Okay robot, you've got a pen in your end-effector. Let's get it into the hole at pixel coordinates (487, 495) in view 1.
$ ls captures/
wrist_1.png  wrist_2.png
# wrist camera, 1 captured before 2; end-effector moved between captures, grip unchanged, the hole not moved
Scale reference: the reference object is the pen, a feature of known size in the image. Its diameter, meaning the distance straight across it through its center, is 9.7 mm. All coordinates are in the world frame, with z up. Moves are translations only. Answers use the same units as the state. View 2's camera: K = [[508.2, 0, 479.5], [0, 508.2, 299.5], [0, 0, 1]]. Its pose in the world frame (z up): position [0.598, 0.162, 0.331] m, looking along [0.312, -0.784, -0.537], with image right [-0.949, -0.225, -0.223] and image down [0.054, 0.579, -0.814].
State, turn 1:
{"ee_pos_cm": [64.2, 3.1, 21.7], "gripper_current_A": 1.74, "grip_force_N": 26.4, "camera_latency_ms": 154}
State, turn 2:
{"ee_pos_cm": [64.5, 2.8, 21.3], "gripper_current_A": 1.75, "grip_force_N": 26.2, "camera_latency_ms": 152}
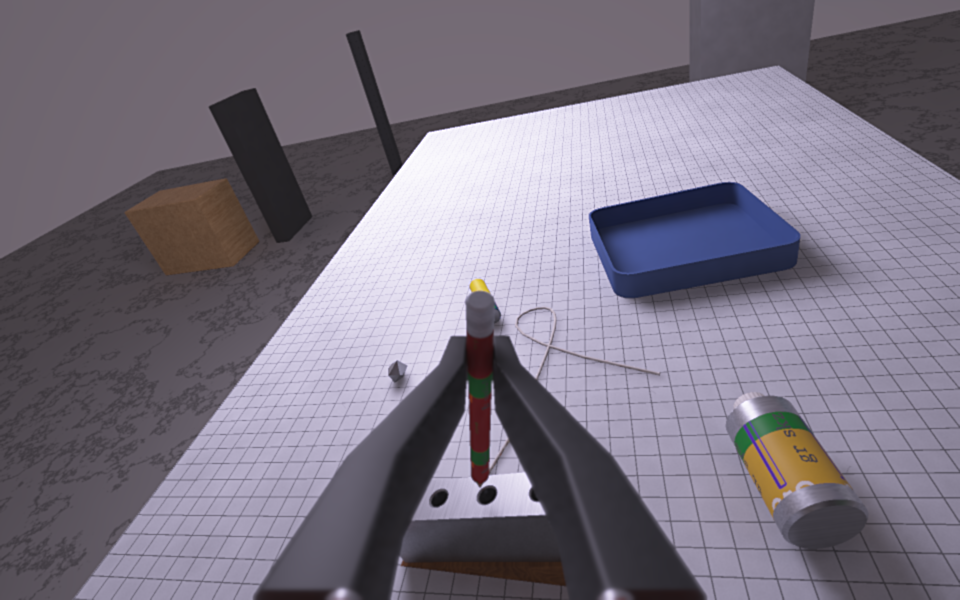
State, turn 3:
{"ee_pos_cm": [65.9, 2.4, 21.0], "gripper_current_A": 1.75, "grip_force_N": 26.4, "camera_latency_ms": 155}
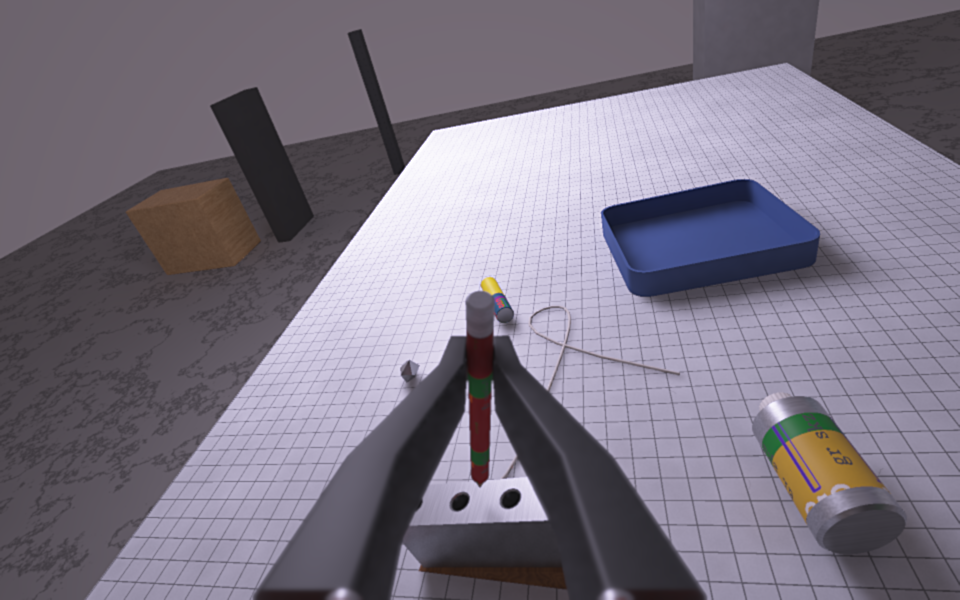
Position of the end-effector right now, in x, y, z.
[65.9, 2.4, 21.0]
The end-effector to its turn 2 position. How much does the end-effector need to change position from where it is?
[-1.4, 0.4, 0.3]
